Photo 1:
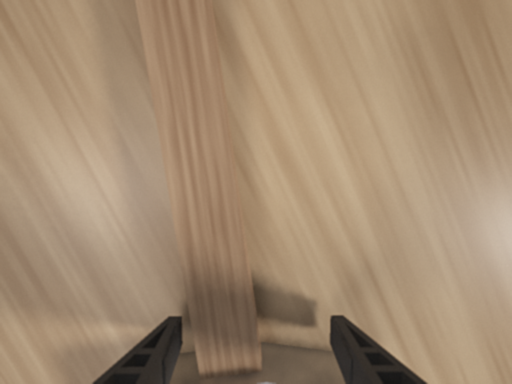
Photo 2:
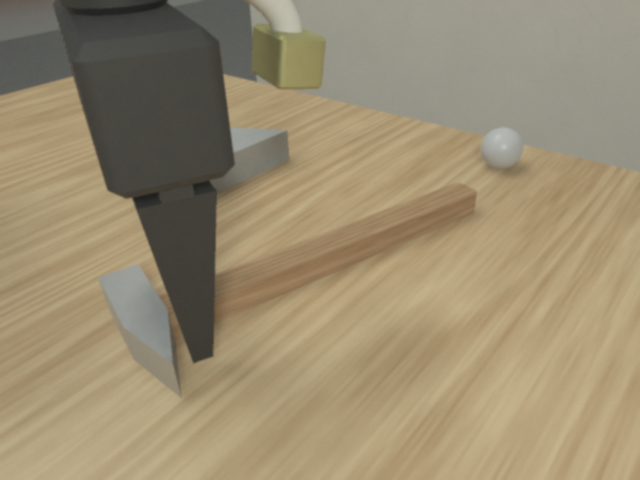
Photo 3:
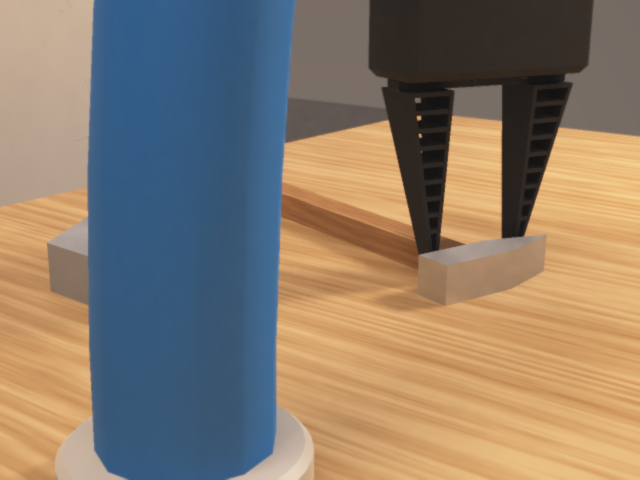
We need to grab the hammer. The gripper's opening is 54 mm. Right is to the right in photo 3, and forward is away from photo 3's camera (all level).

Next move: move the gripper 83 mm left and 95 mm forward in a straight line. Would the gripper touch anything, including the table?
No
